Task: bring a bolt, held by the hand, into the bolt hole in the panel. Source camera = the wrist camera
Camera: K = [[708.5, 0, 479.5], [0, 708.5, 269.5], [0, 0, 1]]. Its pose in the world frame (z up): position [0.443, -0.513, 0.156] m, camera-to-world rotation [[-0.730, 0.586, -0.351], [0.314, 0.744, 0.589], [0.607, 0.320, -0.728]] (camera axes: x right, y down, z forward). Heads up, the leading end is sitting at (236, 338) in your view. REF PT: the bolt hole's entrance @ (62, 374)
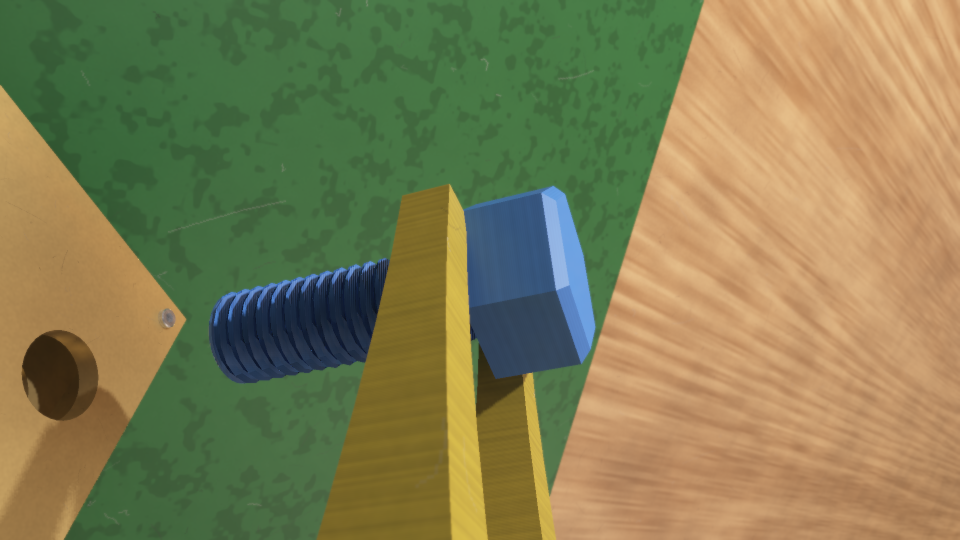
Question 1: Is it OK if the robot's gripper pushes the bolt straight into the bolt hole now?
Yes. It's lined up and straight, so guide it straight in.
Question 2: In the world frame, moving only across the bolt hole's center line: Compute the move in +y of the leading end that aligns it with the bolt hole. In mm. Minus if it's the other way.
0.0
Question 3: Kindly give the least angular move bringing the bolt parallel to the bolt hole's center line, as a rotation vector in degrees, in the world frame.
[0, 0, 0]
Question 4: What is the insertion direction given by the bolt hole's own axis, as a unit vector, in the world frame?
[0.72, 0.00, -0.69]
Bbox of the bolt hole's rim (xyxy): [21, 330, 98, 420]
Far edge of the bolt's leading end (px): (259, 334)
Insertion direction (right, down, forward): [-0.95, 0.20, 0.25]
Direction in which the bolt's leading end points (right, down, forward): [-0.95, 0.20, 0.25]
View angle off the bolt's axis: 56°
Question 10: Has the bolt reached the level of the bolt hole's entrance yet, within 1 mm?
No
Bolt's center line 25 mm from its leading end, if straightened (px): (370, 311)
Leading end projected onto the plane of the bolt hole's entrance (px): (62, 374)
